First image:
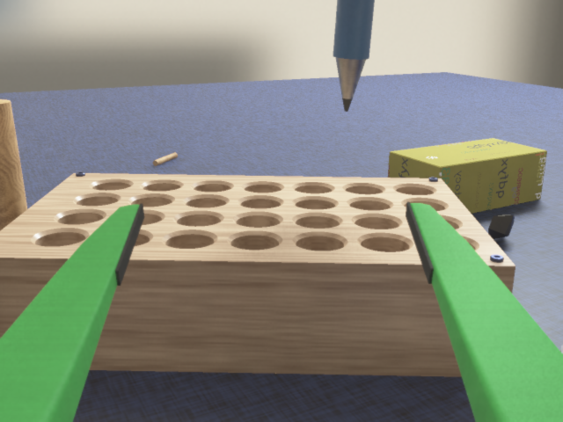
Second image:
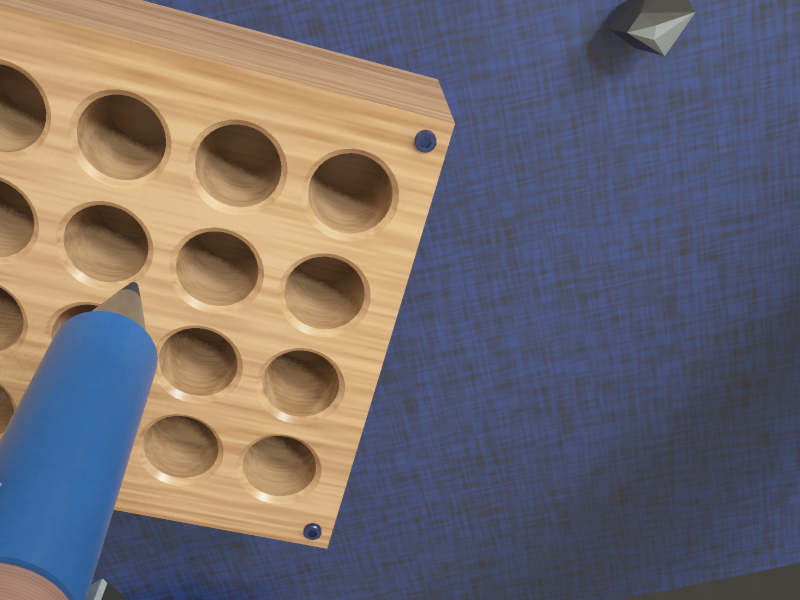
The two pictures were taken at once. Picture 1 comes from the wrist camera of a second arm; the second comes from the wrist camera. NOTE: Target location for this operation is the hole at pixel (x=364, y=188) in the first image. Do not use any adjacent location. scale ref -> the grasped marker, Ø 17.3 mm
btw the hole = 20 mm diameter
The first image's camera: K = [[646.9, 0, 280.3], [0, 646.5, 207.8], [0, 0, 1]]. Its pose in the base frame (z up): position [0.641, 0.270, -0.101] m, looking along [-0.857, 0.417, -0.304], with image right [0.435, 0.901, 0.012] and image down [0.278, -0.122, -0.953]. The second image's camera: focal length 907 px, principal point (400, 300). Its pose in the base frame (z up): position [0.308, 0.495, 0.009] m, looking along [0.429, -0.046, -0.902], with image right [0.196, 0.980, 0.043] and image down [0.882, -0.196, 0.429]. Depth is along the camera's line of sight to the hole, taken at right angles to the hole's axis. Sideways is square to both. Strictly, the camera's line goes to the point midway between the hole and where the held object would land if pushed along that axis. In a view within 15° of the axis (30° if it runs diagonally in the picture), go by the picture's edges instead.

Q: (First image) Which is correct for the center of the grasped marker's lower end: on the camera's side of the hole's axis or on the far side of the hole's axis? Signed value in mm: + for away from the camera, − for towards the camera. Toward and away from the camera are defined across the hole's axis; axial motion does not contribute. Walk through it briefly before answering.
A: The first image: leading end at (346, 111), hole at (364, 188)
The second image: leading end at (133, 285), hole at (237, 168)
Let g be the gap along the axis, d the offset away from the first image's camera, and s the offset to the right in the first image
s ≈ -10.9 mm
In the first image it looks 37.4 mm out along the axis: 0.96 g + 0.27 d = 37.4
In the second image it looks 28.4 mm out along the axis: 0.32 g - 0.95 d - 0.06 s = 28.4
Solving: g = 43.1 mm, d = -14.7 mm
Answer: -14.7
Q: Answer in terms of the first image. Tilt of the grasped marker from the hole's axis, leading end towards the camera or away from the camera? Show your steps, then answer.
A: If it were straight, the grasped marker would be seen about 81° from end-on
It's seen about 79° from end-on
Its rear end leans 81 - 79 = 2° towards the camera, so its leading end points away from the camera
Answer: away
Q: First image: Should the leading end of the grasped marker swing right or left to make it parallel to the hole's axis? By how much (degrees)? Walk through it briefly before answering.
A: Leading end at (346, 111)
30 mm back along its center line: (351, 48)
If it were straight, that would be at (348, 48)
The difference has a component of 2.8 px right
At about 2.11 px/mm, that's 2.8 / 2.11 = 1.3 mm
Its rear end leans asin(1.3 / 30) = 2° that way, so its leading end points left
Answer: right, 2°
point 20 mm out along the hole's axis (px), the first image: (366, 151)
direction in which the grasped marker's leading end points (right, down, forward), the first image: [-0.05, 0.94, 0.34]
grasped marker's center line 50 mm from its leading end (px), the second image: (69, 443)
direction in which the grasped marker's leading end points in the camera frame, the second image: [-0.07, -0.47, 0.88]
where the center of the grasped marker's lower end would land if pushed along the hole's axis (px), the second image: (174, 209)
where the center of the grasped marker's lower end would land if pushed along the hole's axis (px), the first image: (342, 195)
